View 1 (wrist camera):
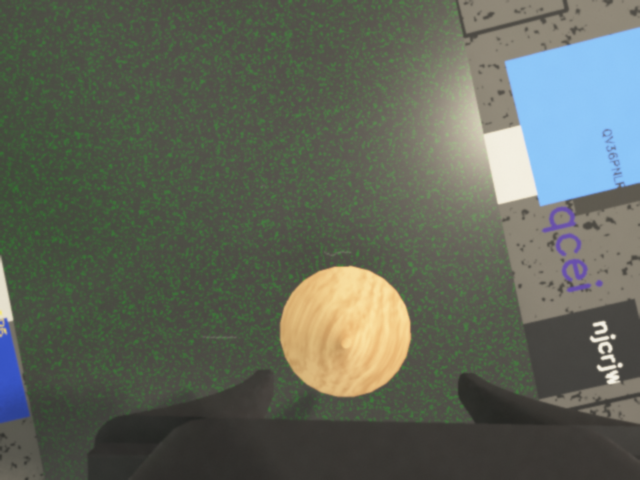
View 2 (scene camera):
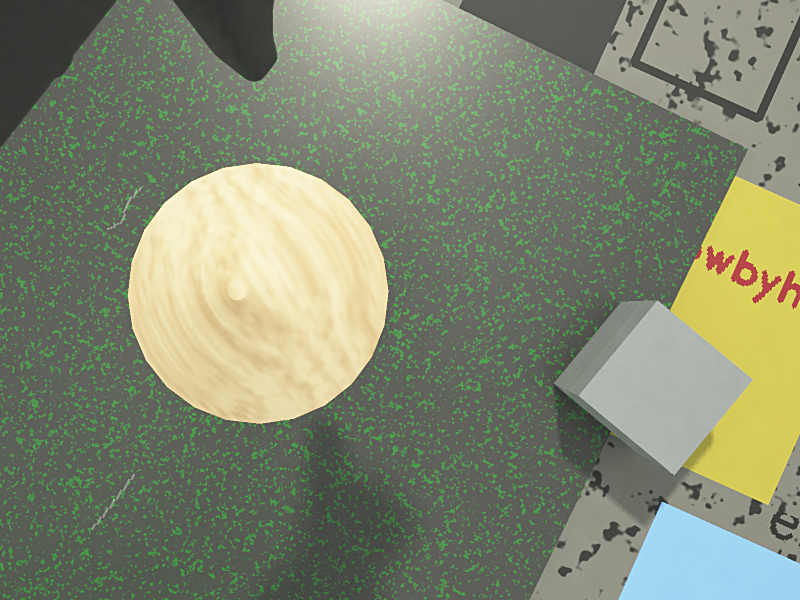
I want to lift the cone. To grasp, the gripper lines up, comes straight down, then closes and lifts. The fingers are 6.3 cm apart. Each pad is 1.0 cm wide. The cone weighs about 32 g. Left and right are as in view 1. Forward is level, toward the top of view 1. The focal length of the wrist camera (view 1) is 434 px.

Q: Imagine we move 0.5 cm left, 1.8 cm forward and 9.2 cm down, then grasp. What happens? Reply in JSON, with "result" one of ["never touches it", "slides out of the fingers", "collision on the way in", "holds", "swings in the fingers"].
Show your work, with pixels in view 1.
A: Open fingertips: (288, 295) and (401, 297)
Their height above the table: 2.4 cm
Way in: clear.
Between the pads: nothing. They close 0.8 cm short of it.
Answer: {"result": "never touches it"}
